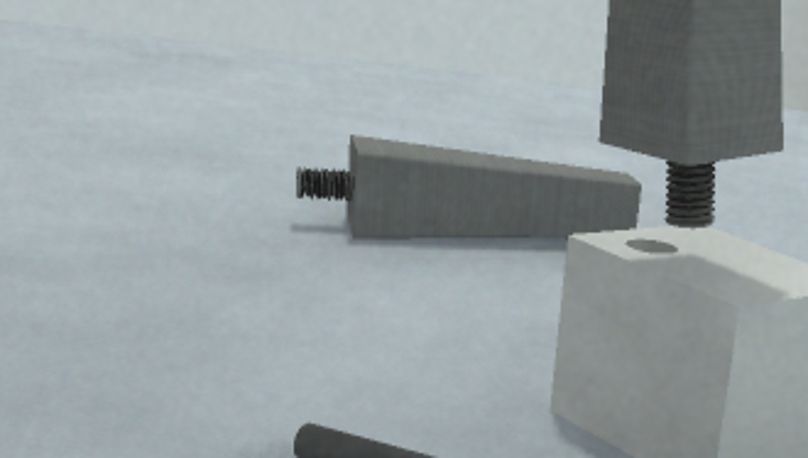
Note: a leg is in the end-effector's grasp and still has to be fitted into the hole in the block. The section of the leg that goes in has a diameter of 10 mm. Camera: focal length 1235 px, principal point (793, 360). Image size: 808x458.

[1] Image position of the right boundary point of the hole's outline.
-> (678, 250)
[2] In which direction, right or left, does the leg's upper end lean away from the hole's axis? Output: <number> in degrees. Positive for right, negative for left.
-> -6
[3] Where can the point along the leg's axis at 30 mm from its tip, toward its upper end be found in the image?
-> (693, 69)
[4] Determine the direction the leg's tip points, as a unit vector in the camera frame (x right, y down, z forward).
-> [-0.06, 0.93, 0.35]
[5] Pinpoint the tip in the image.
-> (689, 222)
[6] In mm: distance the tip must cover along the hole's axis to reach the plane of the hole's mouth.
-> 8.7 mm
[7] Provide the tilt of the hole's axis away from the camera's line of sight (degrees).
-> 76 deg
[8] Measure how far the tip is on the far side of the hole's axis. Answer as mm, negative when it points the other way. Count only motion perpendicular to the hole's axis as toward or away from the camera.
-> -10.6
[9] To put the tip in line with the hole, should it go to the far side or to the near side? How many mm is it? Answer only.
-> far side, 10.6 mm
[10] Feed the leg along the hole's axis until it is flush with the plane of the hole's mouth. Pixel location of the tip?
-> (683, 264)
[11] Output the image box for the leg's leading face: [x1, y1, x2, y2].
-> [665, 216, 713, 228]
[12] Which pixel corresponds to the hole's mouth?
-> (652, 246)
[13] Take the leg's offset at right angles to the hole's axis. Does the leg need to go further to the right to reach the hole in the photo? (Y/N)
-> N
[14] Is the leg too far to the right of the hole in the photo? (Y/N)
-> Y
